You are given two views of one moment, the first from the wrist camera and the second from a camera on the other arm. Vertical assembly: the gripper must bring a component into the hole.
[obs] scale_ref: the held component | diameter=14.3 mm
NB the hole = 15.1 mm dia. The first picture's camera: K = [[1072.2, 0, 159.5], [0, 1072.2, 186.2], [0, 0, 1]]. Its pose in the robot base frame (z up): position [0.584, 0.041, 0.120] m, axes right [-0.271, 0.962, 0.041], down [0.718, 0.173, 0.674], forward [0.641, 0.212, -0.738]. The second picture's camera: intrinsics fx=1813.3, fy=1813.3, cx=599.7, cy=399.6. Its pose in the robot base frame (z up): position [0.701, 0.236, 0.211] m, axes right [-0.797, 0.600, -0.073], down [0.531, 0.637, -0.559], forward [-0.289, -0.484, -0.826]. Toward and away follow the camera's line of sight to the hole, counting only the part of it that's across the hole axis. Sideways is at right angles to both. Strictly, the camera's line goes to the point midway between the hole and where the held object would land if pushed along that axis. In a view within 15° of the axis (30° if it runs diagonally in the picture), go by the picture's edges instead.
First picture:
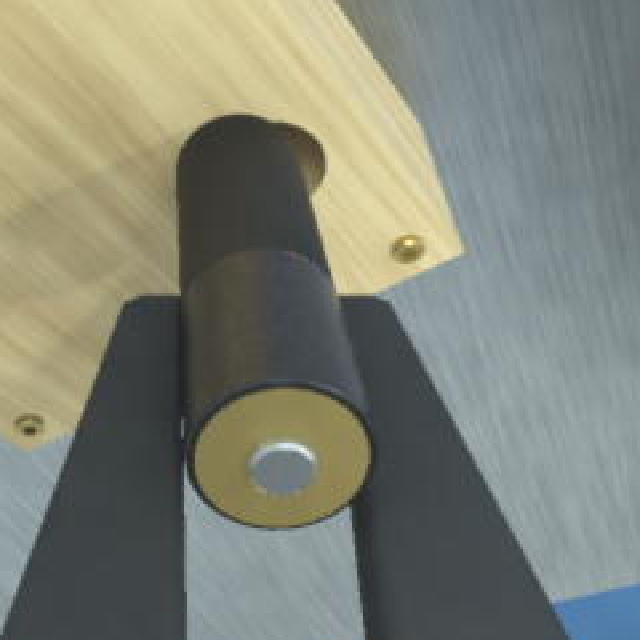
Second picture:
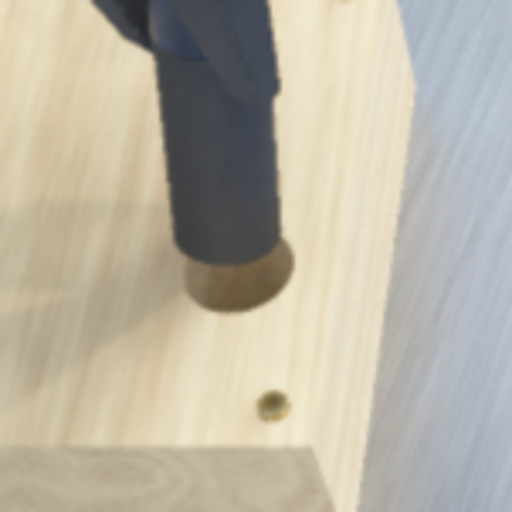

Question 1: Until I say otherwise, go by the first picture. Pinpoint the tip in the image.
(237, 169)
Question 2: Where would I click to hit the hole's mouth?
(263, 170)
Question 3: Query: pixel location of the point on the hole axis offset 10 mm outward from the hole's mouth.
(273, 229)
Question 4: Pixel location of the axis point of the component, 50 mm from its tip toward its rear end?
(281, 460)
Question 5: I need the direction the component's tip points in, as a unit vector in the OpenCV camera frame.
[0.00, -0.44, 0.90]
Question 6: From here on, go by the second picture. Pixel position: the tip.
(228, 235)
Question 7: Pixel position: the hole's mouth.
(238, 268)
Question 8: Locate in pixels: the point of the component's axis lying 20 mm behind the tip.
(217, 107)
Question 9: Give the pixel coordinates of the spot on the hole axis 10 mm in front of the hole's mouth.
(220, 220)
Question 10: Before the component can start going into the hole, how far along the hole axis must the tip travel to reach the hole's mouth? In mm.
2.3 mm
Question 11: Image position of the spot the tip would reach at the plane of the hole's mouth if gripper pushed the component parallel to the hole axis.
(232, 246)
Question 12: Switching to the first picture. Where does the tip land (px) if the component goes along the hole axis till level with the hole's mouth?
(235, 156)
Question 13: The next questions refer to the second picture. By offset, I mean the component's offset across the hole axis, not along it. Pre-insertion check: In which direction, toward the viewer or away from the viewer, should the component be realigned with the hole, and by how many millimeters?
Toward the viewer, 4.1 mm
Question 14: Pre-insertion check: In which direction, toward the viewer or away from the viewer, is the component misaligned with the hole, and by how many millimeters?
Away from the viewer, 4.1 mm
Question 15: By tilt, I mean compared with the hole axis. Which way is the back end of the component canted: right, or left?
It's canted right.
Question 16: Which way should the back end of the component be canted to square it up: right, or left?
It should be canted left.
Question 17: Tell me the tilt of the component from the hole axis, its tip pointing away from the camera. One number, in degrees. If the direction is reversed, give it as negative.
-10.3
